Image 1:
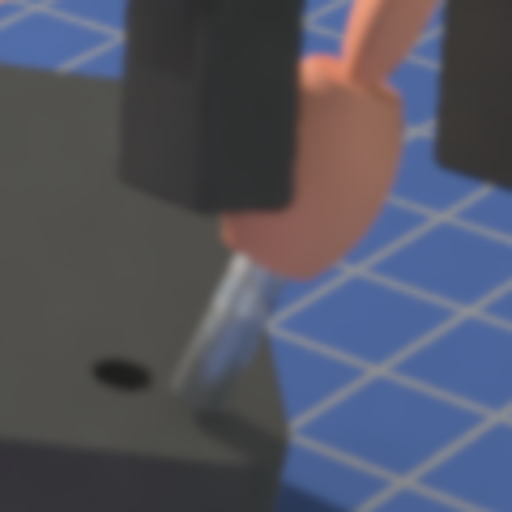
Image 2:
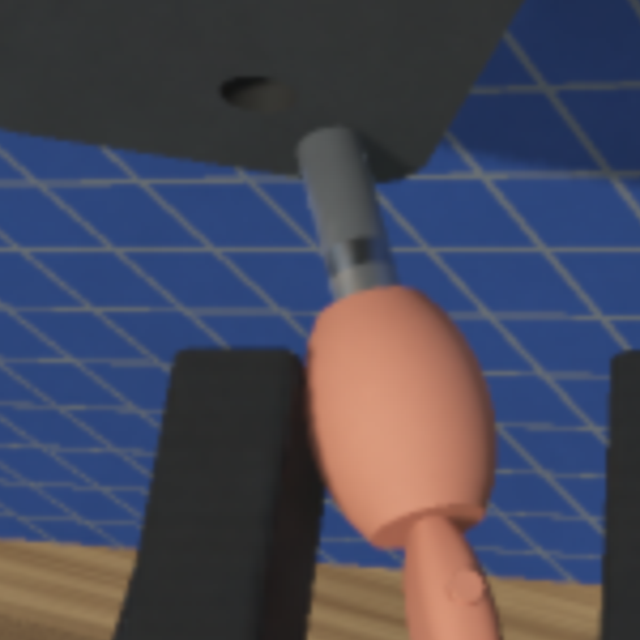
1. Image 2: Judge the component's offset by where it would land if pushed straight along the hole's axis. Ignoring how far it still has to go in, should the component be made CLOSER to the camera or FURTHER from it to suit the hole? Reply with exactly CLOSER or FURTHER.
CLOSER
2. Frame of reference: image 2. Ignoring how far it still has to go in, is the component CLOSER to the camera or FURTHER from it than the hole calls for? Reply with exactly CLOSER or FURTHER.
FURTHER
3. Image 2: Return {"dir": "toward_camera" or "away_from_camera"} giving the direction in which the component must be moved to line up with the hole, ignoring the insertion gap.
{"dir": "toward_camera"}
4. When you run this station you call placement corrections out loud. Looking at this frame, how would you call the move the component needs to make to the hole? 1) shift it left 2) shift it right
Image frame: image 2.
1
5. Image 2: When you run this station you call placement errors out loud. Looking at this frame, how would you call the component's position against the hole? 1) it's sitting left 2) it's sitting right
2
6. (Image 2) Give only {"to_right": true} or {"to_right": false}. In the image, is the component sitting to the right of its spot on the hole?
{"to_right": true}
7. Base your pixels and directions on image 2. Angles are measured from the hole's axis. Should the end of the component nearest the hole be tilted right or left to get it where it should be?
right
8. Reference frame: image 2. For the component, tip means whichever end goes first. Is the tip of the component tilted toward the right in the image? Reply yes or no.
no
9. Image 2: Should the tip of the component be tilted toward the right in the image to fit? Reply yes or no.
yes
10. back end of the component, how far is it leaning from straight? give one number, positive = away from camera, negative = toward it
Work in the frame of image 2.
-4°
